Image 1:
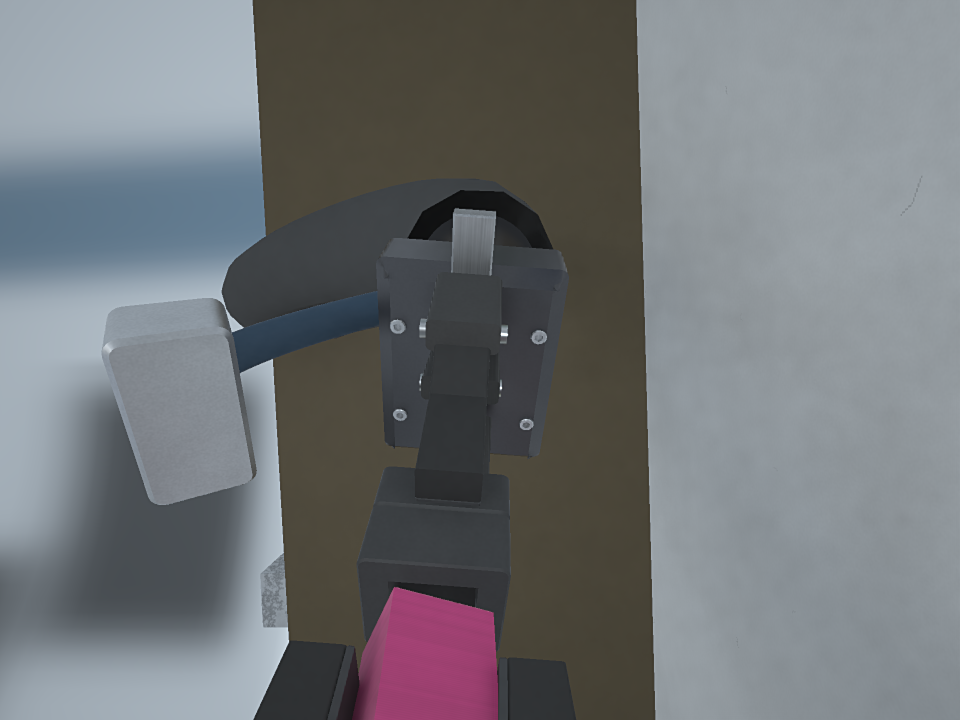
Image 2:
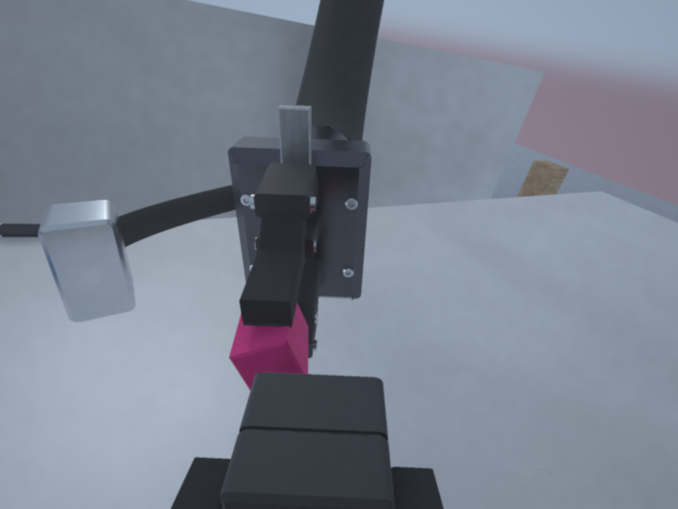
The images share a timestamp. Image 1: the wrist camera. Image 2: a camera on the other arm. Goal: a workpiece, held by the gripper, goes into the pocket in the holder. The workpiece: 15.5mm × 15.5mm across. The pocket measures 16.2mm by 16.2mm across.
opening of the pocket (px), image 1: (432, 611)
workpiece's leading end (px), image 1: (426, 629)
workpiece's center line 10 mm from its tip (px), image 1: (421, 698)
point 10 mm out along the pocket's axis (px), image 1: (425, 667)
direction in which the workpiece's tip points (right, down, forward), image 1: [-0.03, -0.43, 0.90]
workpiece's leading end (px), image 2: (269, 371)
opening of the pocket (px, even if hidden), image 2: (319, 413)
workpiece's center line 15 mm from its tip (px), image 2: (274, 332)
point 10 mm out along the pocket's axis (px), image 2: (322, 377)
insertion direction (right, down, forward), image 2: [-0.03, 0.52, -0.85]
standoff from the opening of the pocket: 11.3 mm
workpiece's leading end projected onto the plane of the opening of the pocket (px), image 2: (259, 411)
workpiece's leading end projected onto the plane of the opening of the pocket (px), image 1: (435, 565)

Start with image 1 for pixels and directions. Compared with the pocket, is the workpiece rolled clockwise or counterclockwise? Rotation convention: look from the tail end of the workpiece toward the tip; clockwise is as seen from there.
clockwise

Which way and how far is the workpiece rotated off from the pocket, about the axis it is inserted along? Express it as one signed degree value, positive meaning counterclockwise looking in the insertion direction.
-19°

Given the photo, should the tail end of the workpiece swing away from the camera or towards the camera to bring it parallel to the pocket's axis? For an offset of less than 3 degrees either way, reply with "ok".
away

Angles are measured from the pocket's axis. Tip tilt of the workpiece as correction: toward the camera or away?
As correction, the tip should be tilted 6° toward the camera.

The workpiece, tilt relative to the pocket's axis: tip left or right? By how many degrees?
left, 3 degrees

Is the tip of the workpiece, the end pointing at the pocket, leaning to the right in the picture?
No

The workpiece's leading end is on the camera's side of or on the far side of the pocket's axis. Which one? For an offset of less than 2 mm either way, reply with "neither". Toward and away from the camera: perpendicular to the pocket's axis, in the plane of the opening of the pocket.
camera's side

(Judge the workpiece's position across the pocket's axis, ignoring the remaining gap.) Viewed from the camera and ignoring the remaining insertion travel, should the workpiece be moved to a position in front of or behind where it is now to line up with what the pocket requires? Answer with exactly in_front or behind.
behind

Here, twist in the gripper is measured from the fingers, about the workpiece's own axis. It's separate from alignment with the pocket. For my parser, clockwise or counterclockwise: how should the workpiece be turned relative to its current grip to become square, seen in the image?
counterclockwise

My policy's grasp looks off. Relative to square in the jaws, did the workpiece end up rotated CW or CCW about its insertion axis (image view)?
CW

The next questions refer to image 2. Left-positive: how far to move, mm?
-13.5 mm

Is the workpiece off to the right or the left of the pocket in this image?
The left
